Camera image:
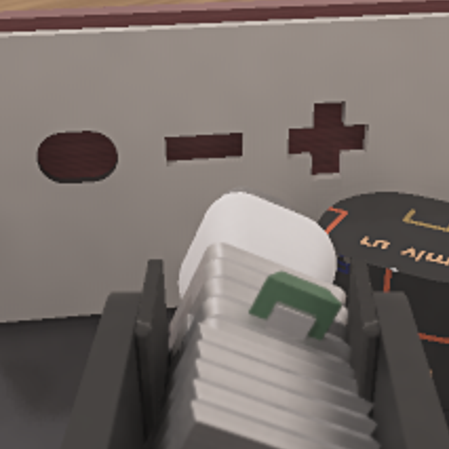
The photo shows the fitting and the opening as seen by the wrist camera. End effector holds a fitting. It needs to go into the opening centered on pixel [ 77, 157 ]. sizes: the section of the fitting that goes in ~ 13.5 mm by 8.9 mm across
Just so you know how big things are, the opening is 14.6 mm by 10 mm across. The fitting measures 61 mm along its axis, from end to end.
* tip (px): (256, 216)
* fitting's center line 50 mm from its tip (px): (256, 426)
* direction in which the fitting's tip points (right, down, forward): [0.00, -0.57, 0.82]
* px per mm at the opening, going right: 5.5
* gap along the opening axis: 29.8 mm
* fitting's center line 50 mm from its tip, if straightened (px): (327, 422)
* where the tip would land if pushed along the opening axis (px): (231, 142)
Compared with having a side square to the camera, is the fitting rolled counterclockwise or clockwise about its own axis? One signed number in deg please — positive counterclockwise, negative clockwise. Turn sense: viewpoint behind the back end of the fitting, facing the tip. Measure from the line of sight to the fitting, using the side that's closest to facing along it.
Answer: -24
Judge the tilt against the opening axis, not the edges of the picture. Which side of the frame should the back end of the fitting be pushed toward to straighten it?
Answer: Right
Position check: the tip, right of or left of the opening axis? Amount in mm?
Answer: right, 28.3 mm
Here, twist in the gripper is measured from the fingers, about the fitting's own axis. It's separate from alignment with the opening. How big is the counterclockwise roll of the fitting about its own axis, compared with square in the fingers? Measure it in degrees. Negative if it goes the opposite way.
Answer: -24
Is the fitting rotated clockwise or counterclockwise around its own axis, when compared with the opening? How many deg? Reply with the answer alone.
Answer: clockwise, 24 deg
